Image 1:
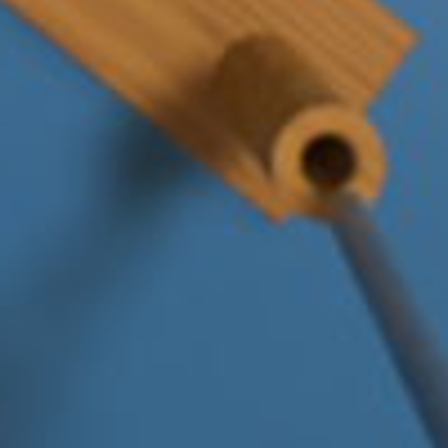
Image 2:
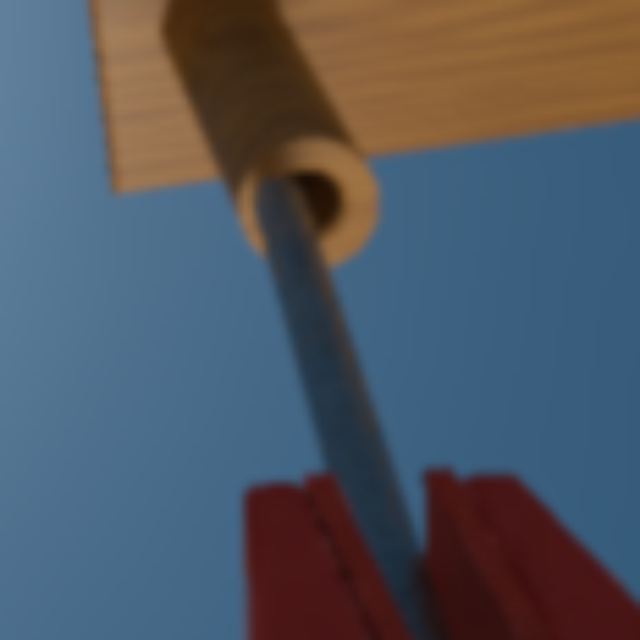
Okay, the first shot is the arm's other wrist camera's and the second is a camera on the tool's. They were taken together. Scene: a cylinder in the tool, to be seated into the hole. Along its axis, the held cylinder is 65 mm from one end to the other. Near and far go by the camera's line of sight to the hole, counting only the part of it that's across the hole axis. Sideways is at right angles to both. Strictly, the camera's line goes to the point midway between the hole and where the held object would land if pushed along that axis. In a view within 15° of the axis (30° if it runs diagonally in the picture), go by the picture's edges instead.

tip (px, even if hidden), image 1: (344, 207)
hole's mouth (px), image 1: (328, 164)
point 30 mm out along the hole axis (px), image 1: (420, 274)
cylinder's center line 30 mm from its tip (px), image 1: (435, 395)
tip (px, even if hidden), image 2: (278, 201)
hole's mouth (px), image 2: (309, 205)
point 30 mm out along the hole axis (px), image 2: (429, 446)
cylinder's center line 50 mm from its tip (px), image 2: (384, 550)
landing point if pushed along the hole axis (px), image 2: (271, 186)
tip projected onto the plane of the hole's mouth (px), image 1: (338, 199)

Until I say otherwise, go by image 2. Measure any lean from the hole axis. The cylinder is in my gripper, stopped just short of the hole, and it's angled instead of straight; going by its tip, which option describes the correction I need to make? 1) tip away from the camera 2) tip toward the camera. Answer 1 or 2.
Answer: 2

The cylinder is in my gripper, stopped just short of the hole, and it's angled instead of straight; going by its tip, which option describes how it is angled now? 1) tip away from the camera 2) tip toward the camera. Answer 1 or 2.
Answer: 1

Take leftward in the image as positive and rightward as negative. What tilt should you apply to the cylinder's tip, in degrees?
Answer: 3.9°

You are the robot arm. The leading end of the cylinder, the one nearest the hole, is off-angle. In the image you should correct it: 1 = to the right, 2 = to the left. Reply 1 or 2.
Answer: 2

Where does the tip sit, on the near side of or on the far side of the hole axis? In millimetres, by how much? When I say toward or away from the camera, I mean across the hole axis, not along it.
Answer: near side, 3.2 mm

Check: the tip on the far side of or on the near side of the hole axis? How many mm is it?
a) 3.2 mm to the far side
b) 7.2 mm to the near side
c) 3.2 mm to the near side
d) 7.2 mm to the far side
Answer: c

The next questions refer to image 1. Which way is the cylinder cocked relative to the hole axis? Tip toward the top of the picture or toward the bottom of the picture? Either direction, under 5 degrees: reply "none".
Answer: up
